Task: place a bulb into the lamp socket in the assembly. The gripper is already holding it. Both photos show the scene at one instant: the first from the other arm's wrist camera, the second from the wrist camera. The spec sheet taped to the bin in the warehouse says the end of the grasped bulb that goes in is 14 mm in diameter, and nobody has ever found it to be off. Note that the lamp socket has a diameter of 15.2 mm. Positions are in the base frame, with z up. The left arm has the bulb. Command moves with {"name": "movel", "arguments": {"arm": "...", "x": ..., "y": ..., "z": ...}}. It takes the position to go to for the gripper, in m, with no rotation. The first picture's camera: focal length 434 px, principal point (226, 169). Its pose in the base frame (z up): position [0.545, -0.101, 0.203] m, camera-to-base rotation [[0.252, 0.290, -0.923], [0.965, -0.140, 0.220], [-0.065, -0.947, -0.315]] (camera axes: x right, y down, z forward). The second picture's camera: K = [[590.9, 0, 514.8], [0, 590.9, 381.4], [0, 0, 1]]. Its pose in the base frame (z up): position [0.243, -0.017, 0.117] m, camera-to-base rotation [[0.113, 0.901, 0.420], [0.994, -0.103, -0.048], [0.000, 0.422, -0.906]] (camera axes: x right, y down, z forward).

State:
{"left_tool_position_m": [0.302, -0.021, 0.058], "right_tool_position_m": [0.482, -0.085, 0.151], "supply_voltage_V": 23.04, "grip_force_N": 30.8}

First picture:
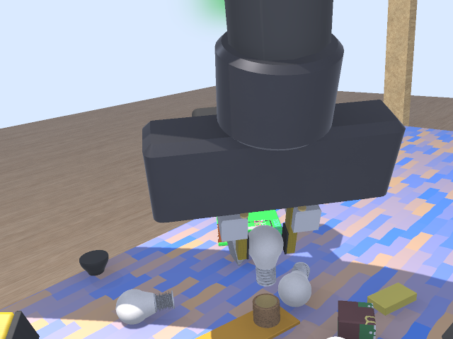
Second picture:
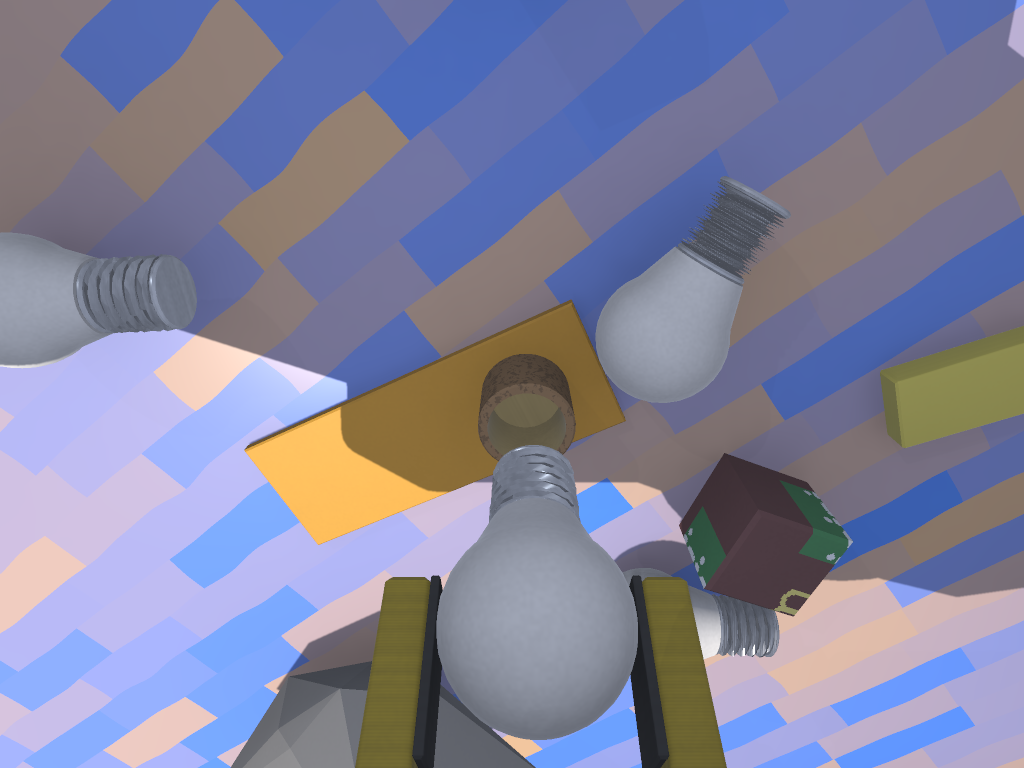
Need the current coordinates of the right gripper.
[0.482, -0.085, 0.151]

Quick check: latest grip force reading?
30.8 N
